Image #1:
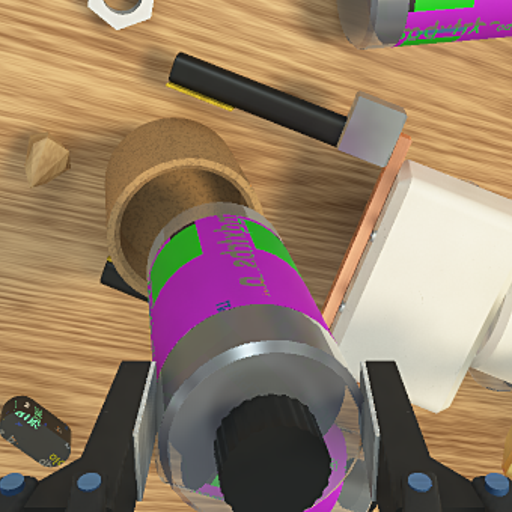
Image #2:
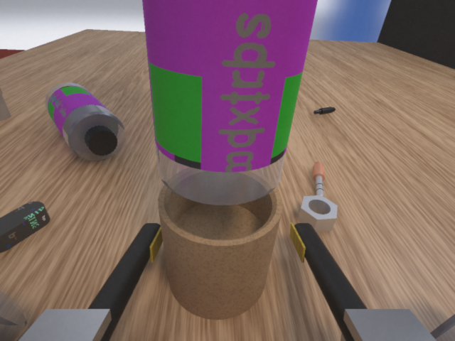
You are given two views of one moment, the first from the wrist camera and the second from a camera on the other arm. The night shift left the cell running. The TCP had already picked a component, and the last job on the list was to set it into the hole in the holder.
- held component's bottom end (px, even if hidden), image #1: (216, 265)
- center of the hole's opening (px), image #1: (187, 233)
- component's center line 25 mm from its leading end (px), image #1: (225, 296)
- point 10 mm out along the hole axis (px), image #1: (190, 243)
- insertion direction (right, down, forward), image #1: [-0.22, -0.29, 0.93]
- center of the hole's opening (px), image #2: (220, 196)
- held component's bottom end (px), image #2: (219, 169)
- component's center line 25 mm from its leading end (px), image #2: (223, 112)
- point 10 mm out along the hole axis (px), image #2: (221, 180)
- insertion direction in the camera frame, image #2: [-0.05, 0.82, 0.58]
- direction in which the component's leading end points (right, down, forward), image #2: [-0.07, 0.84, 0.54]
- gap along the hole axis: 22.4 mm
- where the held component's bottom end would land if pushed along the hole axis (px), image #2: (218, 208)
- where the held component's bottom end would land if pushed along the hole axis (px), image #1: (208, 241)
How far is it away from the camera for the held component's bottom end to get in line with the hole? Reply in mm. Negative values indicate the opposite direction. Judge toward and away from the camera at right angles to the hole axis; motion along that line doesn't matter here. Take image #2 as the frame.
8.8
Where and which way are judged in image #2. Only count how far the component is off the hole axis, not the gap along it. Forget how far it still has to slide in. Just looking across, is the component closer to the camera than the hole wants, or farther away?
closer
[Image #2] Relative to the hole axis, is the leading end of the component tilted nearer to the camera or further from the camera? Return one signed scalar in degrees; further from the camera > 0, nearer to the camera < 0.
-2.6
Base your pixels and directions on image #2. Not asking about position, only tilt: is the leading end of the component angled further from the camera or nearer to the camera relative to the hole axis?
nearer
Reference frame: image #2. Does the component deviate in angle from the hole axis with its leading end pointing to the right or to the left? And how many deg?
1.0° left
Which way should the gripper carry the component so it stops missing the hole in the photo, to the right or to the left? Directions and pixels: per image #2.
It should carry it to the right.
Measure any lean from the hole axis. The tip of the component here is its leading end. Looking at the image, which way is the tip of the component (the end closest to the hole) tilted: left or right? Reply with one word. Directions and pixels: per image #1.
right
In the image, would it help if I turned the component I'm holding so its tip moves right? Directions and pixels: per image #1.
No
